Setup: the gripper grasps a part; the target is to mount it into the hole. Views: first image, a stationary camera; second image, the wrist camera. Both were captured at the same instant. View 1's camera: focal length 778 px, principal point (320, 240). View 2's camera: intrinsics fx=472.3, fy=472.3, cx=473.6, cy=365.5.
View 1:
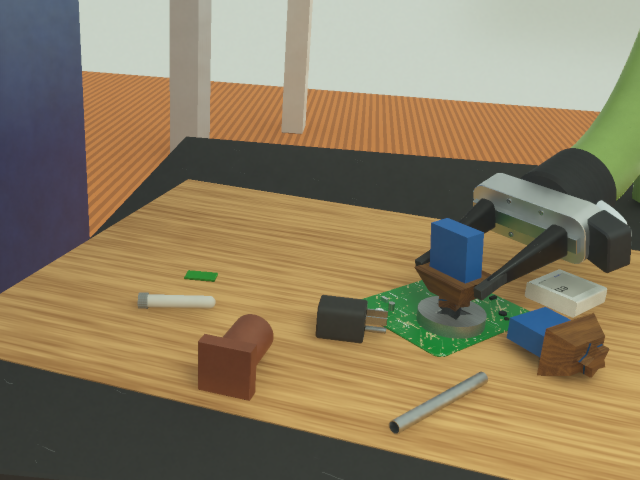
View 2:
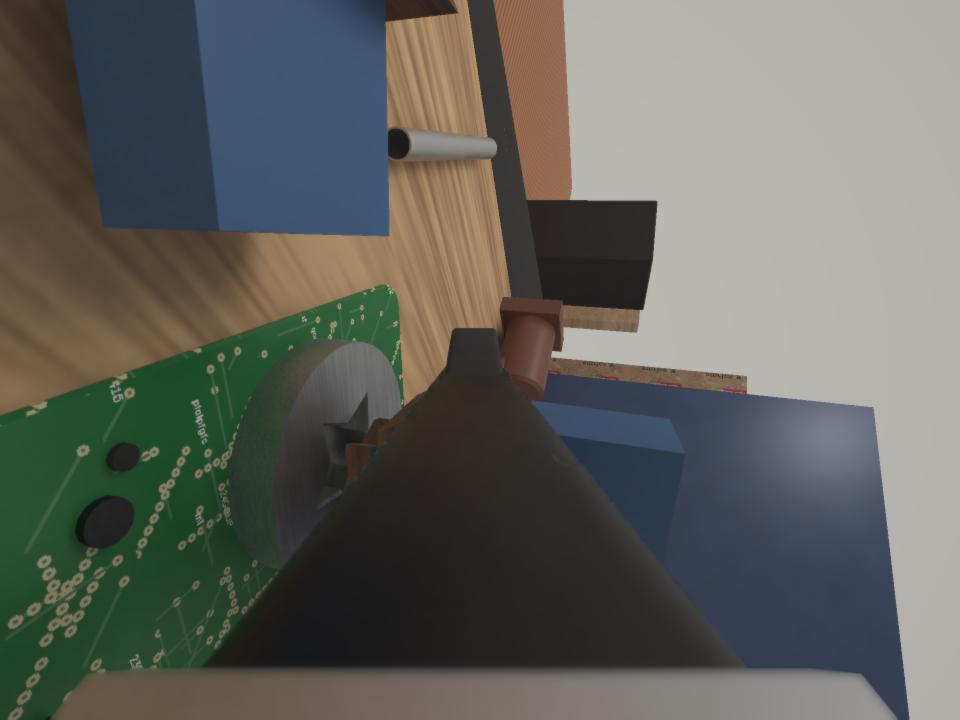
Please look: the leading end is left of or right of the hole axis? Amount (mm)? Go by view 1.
0.4 mm right

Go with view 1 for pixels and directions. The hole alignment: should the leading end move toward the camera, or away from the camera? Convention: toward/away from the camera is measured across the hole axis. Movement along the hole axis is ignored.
Toward
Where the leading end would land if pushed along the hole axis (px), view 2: (345, 468)
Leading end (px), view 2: (360, 470)
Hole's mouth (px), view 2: (351, 455)
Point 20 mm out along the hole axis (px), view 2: (425, 468)

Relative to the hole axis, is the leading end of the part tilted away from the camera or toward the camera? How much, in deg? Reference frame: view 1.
2 deg away

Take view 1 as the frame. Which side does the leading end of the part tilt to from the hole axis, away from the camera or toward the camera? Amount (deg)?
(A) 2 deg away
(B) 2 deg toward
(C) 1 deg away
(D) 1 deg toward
A
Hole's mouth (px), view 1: (452, 310)
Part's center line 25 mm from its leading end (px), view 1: (454, 277)
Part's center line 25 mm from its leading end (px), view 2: (459, 488)

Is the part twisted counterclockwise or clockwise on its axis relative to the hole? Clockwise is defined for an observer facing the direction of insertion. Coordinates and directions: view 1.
Clockwise
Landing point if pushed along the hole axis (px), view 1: (452, 309)
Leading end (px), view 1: (453, 304)
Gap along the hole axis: 4.1 mm

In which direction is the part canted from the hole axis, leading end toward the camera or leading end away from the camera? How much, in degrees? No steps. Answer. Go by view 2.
5 deg toward

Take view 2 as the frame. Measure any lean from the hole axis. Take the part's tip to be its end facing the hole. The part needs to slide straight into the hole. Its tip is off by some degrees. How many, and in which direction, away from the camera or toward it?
5 degrees, toward the camera.
